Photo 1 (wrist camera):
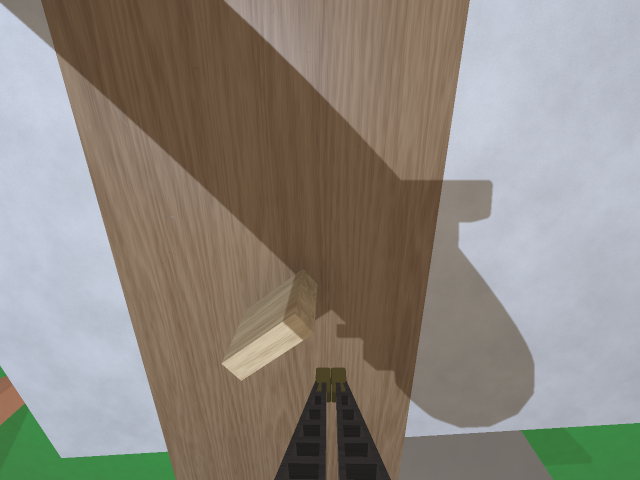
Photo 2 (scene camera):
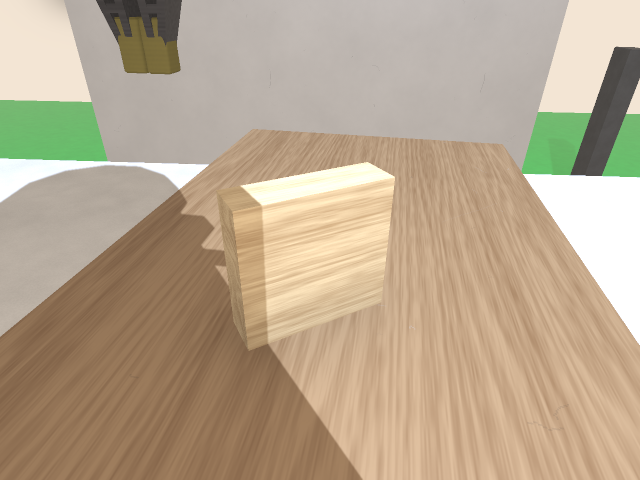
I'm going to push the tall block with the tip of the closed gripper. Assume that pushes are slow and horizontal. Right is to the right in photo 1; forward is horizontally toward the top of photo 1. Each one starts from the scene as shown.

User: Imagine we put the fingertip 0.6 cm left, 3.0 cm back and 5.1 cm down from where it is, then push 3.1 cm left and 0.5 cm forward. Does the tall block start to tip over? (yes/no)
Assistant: yes

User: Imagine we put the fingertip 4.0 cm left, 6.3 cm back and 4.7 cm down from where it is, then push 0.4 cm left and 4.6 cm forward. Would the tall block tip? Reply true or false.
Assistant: true

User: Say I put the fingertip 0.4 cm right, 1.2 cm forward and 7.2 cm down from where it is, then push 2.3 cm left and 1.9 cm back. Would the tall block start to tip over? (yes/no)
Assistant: no
